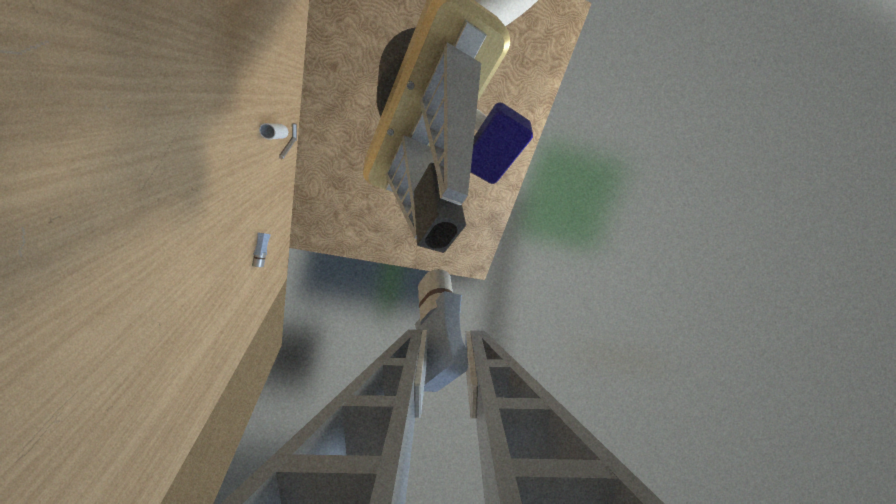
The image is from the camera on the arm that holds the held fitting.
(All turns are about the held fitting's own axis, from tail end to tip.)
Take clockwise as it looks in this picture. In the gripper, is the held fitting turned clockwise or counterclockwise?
clockwise
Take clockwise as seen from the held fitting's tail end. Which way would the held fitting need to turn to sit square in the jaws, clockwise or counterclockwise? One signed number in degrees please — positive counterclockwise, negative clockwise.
28
